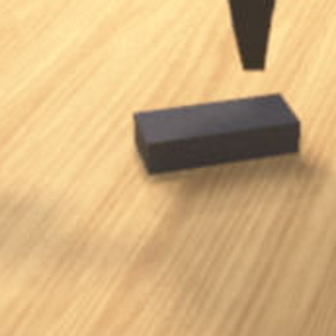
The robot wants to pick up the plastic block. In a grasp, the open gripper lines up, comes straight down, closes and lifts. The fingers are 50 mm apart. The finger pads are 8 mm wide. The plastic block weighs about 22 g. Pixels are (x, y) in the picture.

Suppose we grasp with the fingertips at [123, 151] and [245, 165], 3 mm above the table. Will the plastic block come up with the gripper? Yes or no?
No
